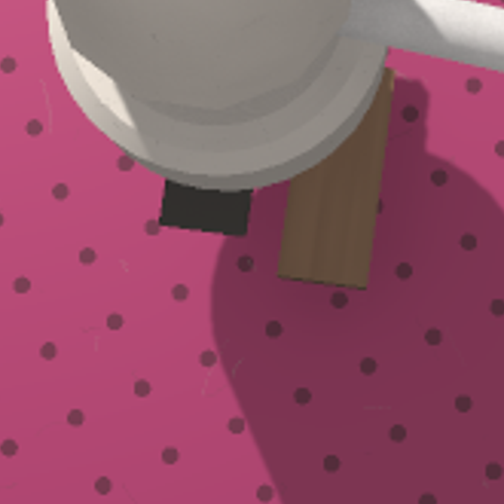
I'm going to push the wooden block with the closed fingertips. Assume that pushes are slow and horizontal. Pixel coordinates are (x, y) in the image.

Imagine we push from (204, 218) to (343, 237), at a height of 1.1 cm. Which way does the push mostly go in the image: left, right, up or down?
right

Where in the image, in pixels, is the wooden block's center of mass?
(337, 174)

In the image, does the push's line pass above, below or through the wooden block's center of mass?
Below it

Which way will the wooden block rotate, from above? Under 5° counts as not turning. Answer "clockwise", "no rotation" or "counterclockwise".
counterclockwise
